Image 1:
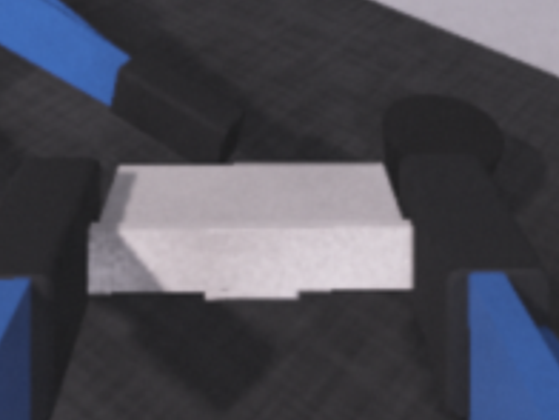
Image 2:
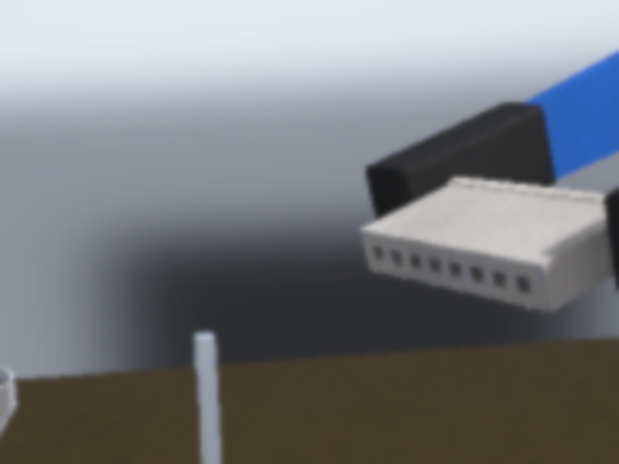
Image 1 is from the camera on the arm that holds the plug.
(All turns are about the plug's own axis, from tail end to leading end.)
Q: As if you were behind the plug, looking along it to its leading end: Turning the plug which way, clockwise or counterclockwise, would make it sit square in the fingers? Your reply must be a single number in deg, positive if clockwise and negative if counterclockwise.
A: 0
